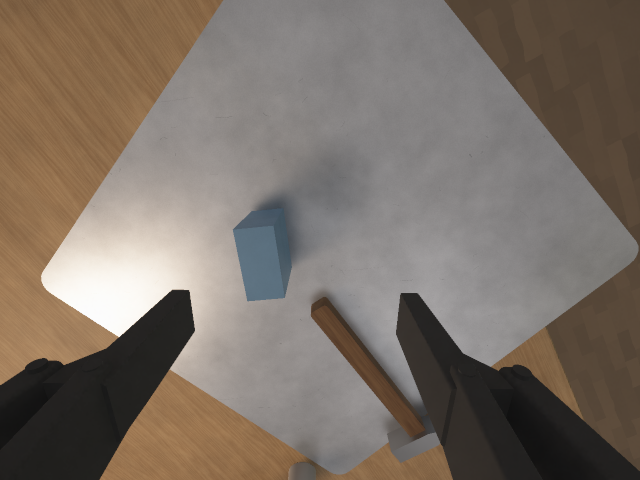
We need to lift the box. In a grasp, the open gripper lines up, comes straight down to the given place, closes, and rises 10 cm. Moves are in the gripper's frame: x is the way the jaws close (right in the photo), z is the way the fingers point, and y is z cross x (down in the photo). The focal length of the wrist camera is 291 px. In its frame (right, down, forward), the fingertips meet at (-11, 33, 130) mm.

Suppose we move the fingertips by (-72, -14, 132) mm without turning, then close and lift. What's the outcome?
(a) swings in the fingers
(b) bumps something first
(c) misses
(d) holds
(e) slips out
b
